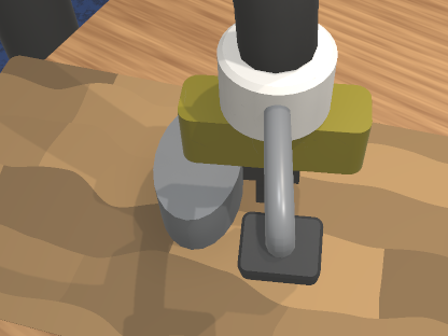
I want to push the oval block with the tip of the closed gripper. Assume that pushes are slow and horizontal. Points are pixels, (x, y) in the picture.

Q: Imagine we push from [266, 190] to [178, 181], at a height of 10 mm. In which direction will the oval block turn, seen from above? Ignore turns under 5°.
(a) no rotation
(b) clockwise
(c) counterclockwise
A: a
